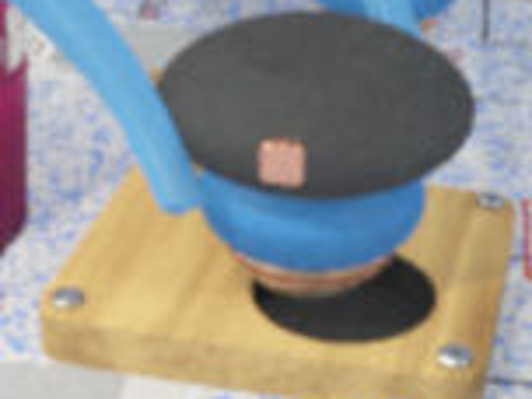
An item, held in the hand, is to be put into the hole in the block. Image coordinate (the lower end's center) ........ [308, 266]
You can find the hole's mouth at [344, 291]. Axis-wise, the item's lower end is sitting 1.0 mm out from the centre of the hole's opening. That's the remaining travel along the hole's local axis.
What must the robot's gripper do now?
Move the item 6.9 mm to the right and 6.4 mm toward the viewer. Then guide it straight in.
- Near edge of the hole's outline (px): [342, 344]
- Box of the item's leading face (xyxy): [253, 238, 363, 296]
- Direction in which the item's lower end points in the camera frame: [-0.06, 0.90, 0.43]
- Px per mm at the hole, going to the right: 5.4
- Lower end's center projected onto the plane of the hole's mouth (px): [308, 271]
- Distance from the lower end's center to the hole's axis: 9.5 mm
